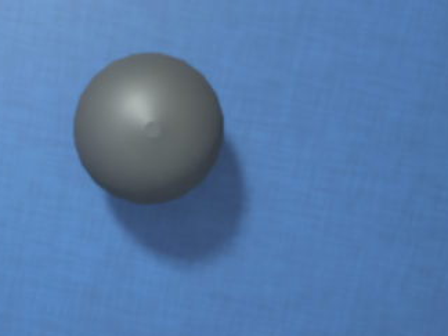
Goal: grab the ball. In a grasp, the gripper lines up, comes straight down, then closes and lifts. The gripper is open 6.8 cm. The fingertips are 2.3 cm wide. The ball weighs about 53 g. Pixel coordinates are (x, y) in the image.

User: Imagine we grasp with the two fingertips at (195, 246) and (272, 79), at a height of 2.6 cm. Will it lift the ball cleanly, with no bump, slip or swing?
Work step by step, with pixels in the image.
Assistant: Way in: clear.
The fingers overlap it by 1.7 cm from their tips.
They only catch its edge, so the first finger pushes it aside.
Answer: No
